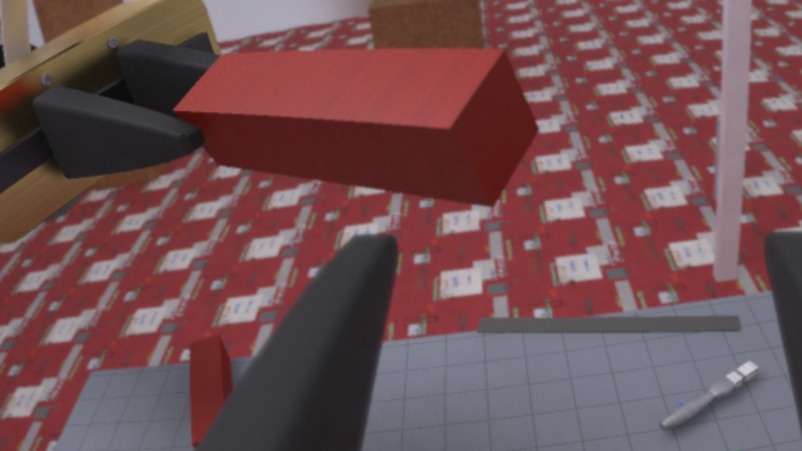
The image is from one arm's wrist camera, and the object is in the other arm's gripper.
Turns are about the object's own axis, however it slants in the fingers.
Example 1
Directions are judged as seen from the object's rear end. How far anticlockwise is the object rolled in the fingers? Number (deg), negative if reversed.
-18
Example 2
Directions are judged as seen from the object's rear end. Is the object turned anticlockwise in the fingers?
no
